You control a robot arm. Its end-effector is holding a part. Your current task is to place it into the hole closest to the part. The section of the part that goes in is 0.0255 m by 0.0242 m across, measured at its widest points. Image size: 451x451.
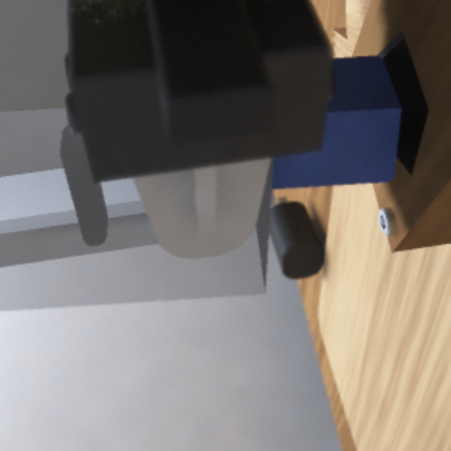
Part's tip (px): (382, 121)
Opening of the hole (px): (398, 102)
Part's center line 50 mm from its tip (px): (136, 137)
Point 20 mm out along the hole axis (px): (298, 116)
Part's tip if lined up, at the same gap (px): (388, 104)
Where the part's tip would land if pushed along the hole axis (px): (392, 120)

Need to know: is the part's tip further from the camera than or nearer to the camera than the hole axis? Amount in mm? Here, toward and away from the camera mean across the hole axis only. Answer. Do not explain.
Further, 4.5 mm

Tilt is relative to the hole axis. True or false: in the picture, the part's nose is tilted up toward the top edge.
False

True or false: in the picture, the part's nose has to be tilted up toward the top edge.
True

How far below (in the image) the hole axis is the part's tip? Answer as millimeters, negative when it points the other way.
3.3

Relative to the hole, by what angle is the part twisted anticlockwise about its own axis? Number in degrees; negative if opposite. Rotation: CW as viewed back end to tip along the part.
18

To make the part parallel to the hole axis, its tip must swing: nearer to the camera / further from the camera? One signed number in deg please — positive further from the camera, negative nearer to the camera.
3
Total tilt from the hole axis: 5°
